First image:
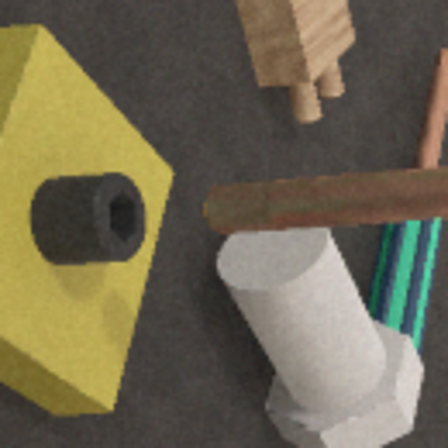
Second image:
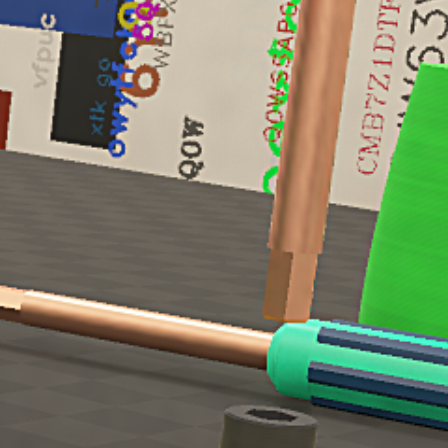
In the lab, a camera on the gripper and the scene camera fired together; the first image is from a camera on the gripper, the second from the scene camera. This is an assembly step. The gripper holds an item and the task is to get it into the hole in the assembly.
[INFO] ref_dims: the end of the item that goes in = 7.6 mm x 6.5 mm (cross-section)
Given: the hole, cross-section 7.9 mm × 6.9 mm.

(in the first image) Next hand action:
Roll the item 14.5 degrees clockwise, as seen from its rear end. Then push it straight in.

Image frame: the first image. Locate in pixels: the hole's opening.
(123, 216)

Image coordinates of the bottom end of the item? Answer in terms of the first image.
(214, 210)

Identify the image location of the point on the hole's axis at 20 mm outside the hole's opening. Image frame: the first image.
(252, 207)

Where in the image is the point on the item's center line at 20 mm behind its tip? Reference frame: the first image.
(345, 200)

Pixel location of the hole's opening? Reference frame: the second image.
(271, 415)

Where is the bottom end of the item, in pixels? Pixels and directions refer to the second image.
(285, 319)

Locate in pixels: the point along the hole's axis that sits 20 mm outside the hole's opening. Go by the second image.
(290, 278)

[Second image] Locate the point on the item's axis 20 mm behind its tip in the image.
(304, 179)

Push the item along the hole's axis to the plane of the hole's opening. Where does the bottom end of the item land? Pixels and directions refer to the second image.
(272, 415)

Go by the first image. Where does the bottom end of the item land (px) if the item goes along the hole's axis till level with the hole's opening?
(123, 216)

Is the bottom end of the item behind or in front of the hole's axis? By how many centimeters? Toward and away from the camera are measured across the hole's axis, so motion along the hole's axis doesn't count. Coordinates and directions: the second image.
0.0 cm
